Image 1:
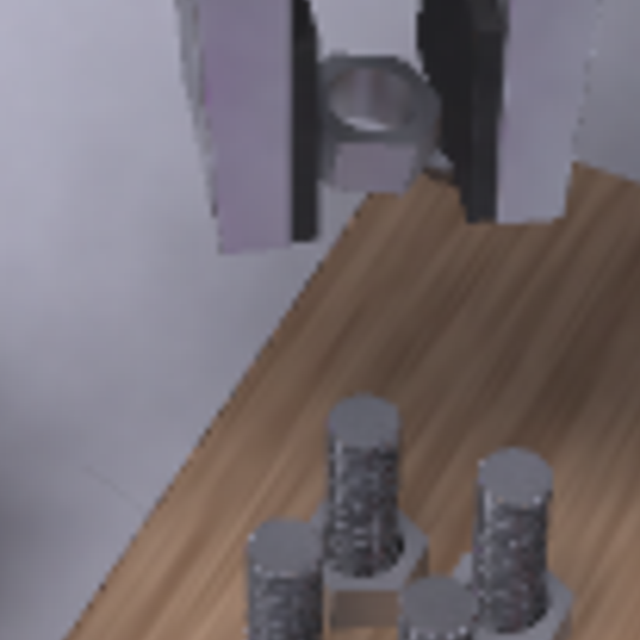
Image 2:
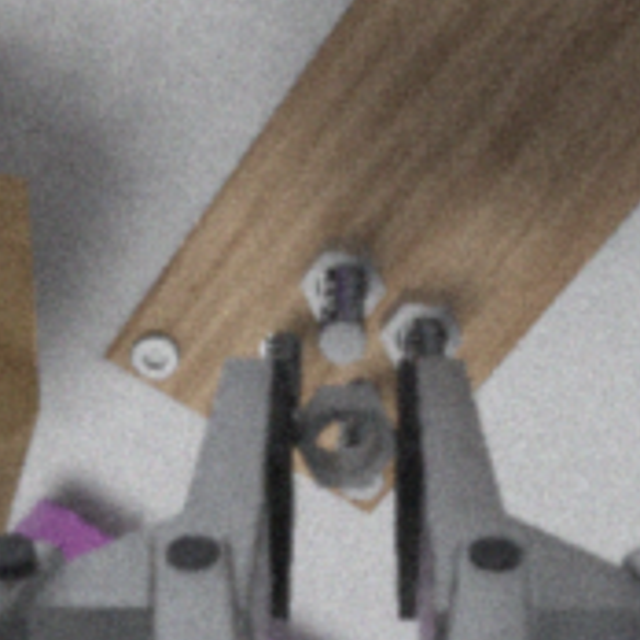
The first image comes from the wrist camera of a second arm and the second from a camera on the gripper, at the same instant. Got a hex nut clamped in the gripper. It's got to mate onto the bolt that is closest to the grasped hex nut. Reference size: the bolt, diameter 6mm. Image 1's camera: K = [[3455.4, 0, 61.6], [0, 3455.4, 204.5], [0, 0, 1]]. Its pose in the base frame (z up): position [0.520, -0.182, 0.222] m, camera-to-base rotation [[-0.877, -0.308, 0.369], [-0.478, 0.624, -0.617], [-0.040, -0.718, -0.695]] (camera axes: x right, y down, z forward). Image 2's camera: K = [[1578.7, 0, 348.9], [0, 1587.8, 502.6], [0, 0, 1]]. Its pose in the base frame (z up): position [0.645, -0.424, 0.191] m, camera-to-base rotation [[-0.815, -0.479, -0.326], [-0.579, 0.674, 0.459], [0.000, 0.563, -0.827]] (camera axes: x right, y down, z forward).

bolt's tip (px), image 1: (364, 420)
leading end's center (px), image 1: (361, 150)
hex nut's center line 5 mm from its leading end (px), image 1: (372, 100)
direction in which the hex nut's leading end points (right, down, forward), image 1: [-0.10, 0.72, 0.69]
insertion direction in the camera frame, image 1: [0.04, 0.72, 0.69]
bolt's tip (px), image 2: (342, 344)
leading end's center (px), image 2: (341, 423)
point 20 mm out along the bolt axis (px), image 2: (342, 431)
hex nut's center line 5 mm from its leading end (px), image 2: (348, 448)
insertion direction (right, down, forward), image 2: [0.00, -0.56, 0.83]
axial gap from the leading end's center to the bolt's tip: 25.1 mm
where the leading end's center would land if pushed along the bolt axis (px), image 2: (342, 313)
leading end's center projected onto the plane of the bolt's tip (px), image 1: (354, 382)
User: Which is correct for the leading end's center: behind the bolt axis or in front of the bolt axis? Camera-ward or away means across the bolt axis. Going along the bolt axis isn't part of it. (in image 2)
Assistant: in front
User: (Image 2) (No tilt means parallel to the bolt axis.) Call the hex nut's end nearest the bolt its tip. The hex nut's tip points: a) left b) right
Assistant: a
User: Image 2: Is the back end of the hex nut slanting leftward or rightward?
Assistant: It slants rightward.
